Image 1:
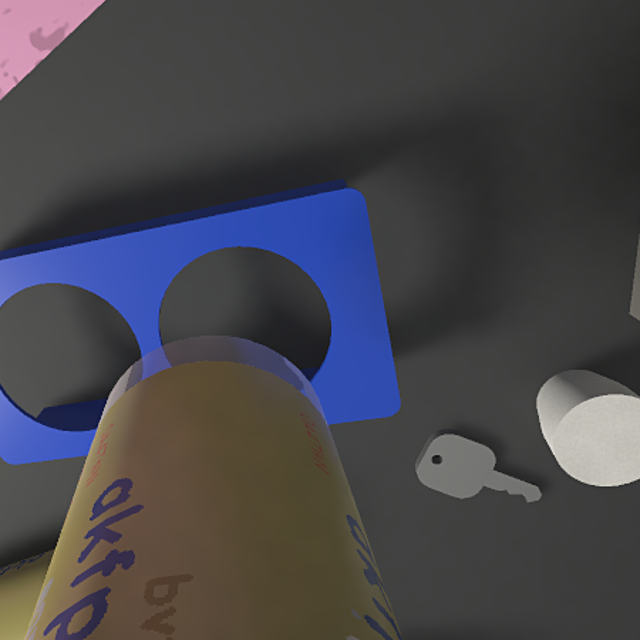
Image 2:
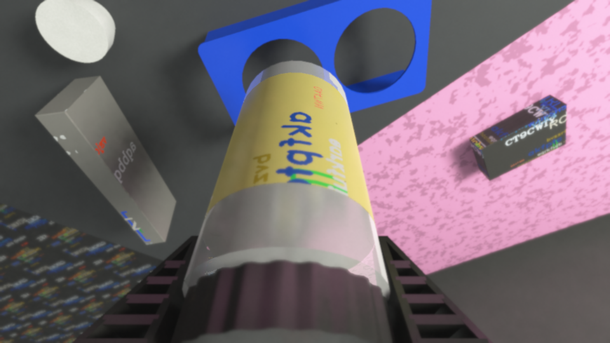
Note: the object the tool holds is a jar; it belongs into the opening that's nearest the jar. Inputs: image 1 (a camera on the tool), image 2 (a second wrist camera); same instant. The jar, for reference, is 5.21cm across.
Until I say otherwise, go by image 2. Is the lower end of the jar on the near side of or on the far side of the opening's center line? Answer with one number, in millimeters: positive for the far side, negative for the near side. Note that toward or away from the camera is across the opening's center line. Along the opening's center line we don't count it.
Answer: -5.7
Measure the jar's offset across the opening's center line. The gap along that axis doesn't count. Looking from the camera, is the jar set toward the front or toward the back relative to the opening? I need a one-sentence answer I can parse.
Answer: It is set toward the front.
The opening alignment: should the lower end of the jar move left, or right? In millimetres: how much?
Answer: Left, 3.5 mm
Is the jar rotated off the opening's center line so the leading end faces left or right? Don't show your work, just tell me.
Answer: Right
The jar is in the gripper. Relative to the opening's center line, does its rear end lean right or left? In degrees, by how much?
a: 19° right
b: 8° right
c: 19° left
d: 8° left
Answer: d
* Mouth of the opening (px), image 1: (243, 330)
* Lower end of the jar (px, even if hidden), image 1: (213, 434)
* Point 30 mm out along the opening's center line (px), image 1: (232, 376)
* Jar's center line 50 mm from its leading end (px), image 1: (213, 623)
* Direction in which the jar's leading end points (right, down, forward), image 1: [0.00, -0.27, 0.96]
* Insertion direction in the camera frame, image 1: [0.14, -0.28, 0.95]
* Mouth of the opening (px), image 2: (283, 82)
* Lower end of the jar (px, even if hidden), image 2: (296, 110)
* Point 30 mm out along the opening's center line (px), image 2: (288, 104)
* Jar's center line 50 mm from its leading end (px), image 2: (293, 177)
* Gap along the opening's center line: 47.0 mm
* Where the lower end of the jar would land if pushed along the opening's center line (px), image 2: (287, 72)
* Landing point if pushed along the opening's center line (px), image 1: (234, 348)
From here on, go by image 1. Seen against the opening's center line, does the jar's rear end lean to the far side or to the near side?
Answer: Near side
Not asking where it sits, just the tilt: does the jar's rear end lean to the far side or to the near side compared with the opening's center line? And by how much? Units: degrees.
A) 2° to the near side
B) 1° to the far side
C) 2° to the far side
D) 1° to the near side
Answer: A
